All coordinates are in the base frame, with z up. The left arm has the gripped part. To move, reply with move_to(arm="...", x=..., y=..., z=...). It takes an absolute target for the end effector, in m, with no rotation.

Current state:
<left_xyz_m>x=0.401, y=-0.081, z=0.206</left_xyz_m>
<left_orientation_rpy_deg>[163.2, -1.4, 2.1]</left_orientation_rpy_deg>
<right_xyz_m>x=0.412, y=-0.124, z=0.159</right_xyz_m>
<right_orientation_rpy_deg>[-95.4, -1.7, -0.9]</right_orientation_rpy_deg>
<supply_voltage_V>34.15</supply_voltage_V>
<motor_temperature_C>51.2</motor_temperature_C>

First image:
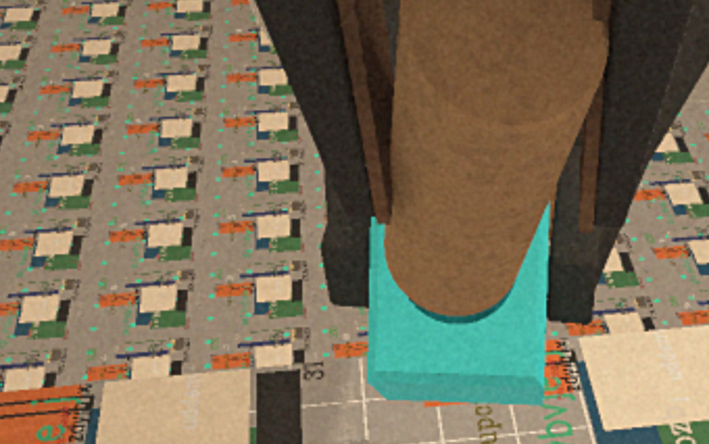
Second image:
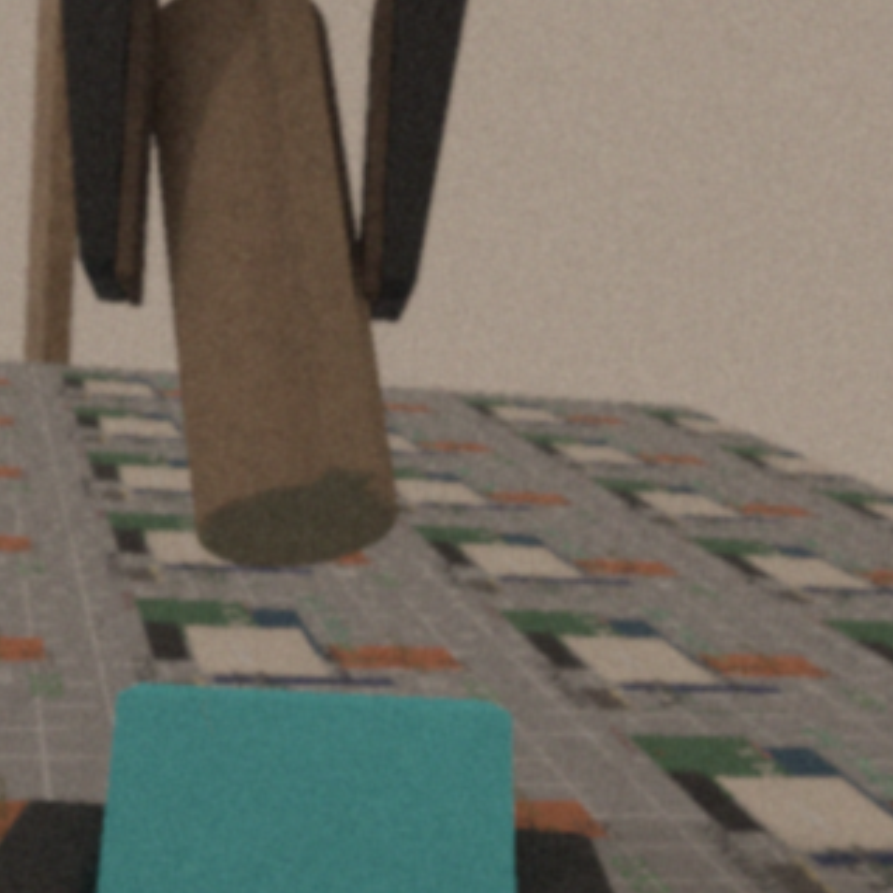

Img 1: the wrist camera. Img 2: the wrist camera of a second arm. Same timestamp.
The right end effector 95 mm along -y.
move_to(arm="right", x=0.412, y=-0.219, z=0.159)
